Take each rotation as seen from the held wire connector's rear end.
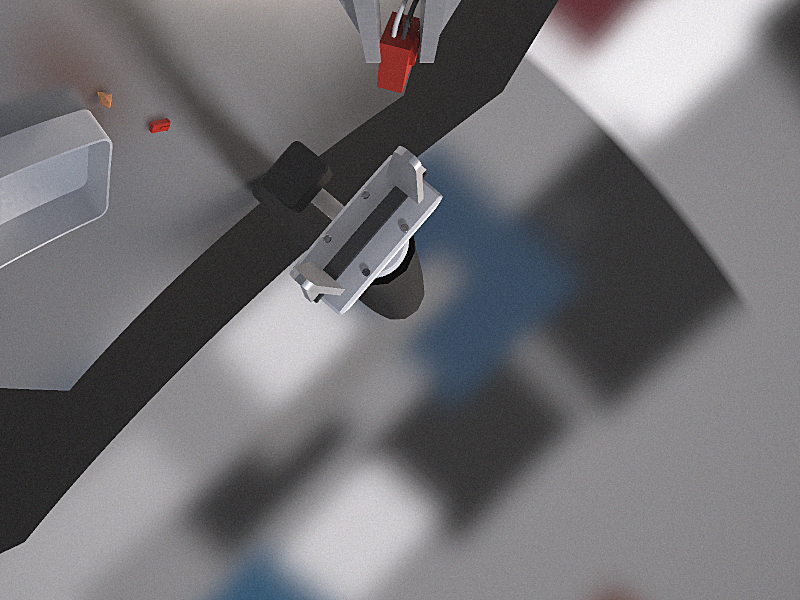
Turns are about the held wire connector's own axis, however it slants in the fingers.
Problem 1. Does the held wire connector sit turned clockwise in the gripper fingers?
yes
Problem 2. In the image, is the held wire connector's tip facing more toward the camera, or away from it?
away
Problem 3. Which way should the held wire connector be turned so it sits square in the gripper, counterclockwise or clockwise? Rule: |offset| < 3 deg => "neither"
counterclockwise
